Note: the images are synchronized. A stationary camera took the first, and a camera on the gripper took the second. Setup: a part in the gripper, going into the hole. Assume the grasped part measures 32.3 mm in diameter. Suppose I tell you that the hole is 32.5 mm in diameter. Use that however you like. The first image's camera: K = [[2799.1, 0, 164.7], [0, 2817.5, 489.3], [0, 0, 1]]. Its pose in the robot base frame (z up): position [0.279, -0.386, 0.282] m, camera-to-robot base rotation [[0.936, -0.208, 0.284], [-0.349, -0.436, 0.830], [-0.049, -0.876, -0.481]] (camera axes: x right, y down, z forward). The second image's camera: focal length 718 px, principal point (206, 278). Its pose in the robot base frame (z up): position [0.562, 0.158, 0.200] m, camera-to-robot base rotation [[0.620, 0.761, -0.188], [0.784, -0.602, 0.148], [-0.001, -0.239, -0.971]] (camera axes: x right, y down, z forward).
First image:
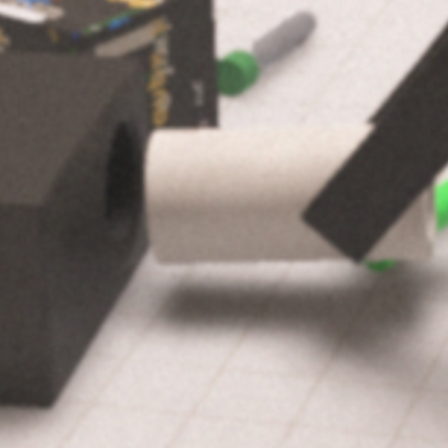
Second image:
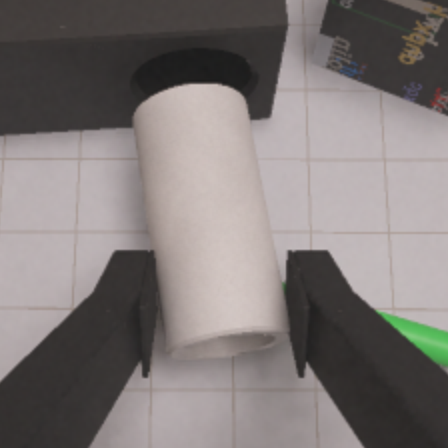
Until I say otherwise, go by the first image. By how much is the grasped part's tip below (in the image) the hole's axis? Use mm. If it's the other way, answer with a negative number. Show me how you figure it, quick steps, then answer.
Tip at (158, 198), hole at (125, 187)
Gap along the axis ≈ 8.9 mm
Pushed straight in, it lands at (123, 196)
Its miss has a component of 9.3 px down in the image
Scale that way ≈ 4.13 px/mm
Offset = 9.3 / 4.13 = 2.3 mm
Final answer: +2.3

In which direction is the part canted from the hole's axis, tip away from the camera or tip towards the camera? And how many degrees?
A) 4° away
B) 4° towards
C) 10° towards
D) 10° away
B
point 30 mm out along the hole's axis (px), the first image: (244, 193)
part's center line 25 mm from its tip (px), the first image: (259, 195)
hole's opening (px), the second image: (194, 83)
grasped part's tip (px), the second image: (189, 115)
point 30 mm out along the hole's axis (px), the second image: (201, 183)
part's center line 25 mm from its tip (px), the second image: (203, 197)
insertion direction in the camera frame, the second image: [-0.07, -0.97, 0.24]
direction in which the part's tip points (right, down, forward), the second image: [-0.16, -0.95, 0.28]
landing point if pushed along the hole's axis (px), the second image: (187, 87)

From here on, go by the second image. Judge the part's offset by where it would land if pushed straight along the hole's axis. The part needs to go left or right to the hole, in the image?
Right
